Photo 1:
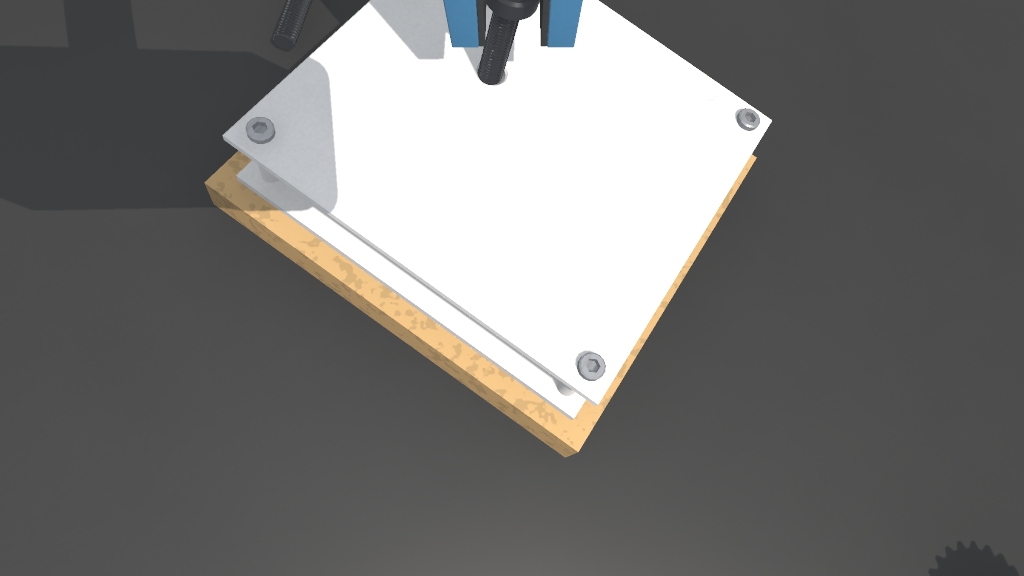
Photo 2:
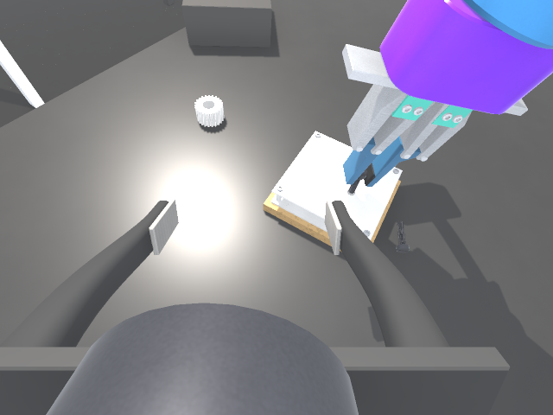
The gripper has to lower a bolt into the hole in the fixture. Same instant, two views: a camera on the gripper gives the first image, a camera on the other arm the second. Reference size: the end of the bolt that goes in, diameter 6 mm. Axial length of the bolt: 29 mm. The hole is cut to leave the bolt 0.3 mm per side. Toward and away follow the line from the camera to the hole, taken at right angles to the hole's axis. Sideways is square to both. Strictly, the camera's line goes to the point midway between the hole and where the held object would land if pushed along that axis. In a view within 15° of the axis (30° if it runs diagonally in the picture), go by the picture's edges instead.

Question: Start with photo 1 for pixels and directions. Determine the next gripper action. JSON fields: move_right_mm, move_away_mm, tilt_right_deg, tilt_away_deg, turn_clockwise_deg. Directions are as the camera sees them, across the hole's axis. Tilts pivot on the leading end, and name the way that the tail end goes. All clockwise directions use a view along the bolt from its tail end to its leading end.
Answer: {"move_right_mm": 0.4, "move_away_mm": 1.3, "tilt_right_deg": 0, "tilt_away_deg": 0, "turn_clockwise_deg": 0}
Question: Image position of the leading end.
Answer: [489, 75]
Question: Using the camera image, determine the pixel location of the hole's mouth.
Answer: [492, 72]
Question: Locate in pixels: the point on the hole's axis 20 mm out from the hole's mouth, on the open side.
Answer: [509, 12]
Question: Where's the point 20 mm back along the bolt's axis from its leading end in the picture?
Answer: [506, 15]
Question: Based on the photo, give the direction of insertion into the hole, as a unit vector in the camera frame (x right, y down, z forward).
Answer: [-0.20, 0.34, 0.92]
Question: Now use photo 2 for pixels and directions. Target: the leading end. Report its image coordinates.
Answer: [351, 191]
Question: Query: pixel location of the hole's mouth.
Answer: [350, 192]
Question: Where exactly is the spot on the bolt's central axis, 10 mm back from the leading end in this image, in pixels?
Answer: [354, 184]
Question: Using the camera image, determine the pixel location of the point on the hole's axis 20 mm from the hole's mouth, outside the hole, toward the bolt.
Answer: [357, 179]
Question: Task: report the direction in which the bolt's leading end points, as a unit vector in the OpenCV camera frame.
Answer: [-0.07, 0.52, 0.85]
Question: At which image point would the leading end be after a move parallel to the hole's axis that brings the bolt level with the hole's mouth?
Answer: [351, 191]
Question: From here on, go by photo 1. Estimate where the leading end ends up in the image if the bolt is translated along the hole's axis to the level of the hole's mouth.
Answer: [489, 75]
